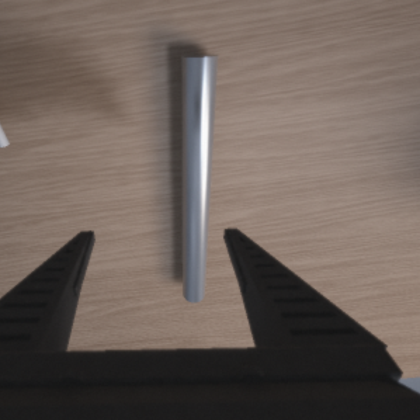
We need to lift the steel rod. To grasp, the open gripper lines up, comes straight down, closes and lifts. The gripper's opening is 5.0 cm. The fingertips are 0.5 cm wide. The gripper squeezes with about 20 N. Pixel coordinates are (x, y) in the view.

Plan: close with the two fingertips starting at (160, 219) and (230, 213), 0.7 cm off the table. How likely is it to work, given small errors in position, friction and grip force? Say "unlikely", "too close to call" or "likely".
likely
